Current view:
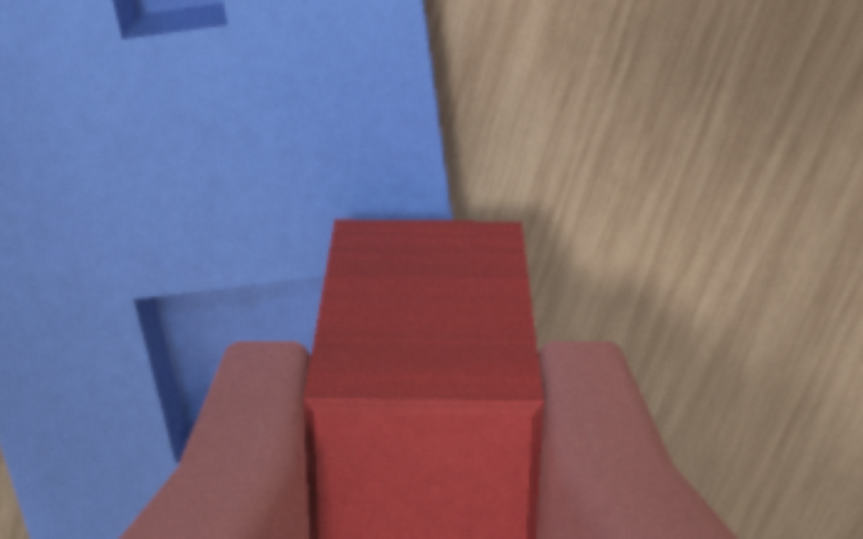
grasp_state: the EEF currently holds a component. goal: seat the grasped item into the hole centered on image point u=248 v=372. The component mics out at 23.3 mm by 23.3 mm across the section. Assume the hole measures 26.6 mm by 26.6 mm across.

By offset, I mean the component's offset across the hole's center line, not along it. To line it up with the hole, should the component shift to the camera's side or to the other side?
the other side

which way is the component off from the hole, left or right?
right

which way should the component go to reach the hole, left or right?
left

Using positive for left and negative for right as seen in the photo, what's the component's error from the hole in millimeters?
-23 mm

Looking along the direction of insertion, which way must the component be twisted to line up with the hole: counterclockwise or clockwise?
counterclockwise
